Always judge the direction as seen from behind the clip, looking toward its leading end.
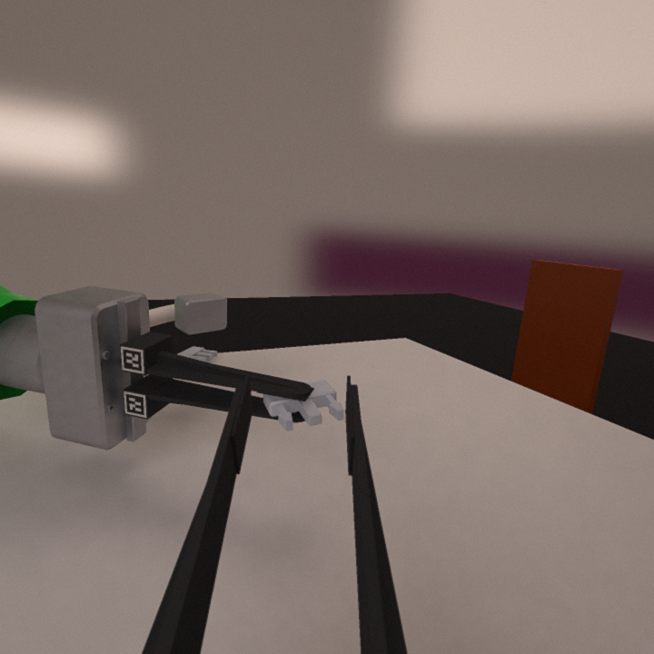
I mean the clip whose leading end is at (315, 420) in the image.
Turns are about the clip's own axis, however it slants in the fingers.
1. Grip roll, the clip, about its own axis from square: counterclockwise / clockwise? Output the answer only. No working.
Clockwise
